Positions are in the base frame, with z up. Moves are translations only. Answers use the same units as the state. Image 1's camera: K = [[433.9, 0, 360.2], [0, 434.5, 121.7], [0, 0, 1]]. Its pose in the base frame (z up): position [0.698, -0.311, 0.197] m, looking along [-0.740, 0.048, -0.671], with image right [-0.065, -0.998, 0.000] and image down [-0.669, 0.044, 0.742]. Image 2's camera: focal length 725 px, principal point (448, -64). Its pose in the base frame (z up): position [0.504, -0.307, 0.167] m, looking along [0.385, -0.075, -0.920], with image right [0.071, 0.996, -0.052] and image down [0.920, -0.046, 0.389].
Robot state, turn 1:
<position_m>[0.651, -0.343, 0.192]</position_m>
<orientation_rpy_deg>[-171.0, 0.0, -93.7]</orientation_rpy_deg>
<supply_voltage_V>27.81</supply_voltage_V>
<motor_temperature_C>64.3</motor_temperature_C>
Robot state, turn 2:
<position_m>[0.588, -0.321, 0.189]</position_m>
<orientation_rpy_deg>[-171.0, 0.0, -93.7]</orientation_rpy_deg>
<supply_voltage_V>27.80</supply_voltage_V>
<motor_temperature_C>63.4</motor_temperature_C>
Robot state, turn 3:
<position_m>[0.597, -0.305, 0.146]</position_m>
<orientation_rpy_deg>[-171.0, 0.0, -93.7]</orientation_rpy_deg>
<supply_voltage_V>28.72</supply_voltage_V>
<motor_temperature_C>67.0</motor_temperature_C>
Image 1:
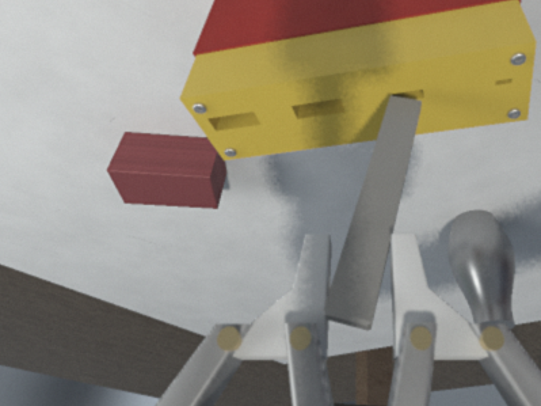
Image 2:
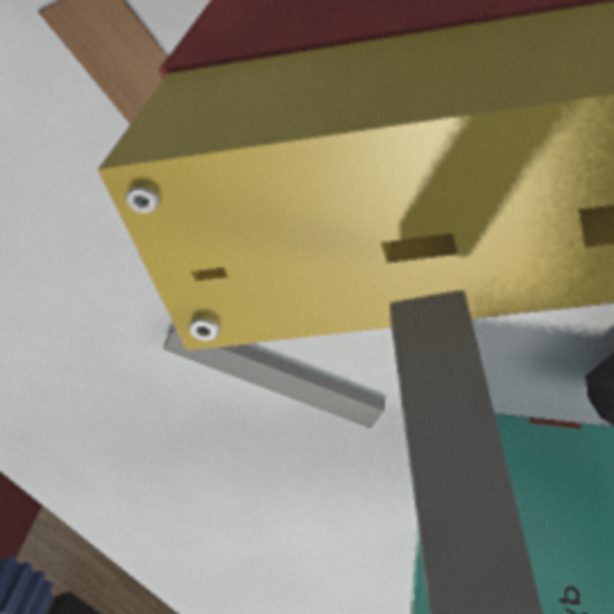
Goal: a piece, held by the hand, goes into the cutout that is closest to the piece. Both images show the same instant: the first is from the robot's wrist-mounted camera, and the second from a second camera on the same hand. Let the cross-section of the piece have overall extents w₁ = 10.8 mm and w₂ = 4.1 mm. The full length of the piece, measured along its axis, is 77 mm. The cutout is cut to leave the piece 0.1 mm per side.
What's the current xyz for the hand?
[0.597, -0.305, 0.146]
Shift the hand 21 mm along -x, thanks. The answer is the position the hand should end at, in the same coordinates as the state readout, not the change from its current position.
[0.576, -0.305, 0.146]
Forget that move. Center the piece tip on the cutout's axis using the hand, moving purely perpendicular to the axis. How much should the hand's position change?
[-0.004, -0.001, 0.000]
